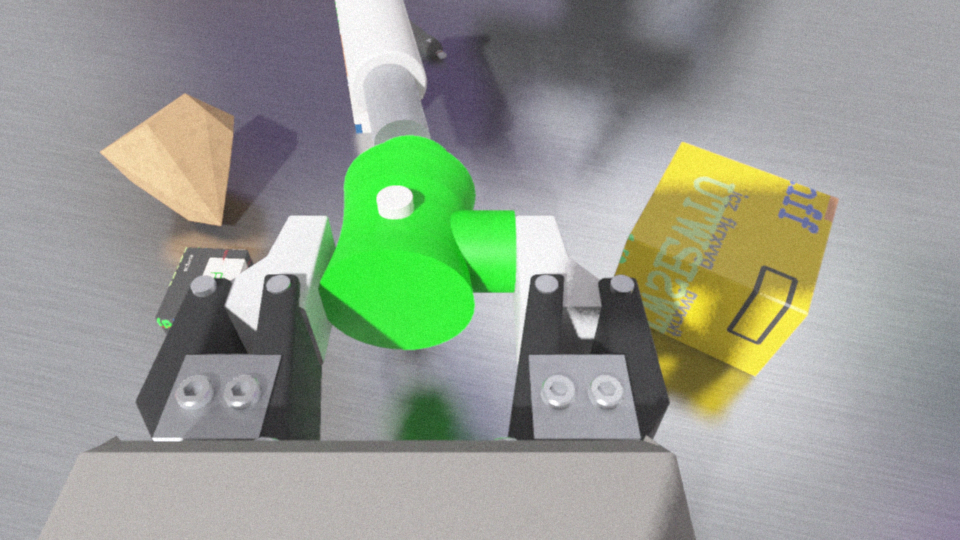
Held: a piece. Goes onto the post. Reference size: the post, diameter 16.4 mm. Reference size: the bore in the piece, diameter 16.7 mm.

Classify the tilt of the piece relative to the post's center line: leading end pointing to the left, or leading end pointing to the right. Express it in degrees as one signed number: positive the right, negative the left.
+12.7
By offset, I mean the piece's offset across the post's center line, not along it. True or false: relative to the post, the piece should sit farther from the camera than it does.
False
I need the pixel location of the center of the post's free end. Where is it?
[402, 143]
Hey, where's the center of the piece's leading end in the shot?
[413, 171]
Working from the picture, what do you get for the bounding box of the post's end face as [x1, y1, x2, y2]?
[373, 119, 430, 165]
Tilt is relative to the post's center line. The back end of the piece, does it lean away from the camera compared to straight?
No
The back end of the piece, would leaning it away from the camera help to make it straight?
Yes
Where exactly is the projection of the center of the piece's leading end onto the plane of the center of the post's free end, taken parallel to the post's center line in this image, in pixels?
[407, 145]
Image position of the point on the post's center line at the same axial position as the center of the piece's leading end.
[408, 169]
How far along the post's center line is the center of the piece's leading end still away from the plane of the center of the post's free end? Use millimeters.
11 mm
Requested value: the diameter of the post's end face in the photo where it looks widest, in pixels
57 px
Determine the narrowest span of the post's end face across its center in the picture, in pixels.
45 px
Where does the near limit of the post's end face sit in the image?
[397, 120]
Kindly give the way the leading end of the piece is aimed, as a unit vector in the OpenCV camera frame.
[0.00, -0.74, 0.68]
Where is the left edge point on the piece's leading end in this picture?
[371, 174]
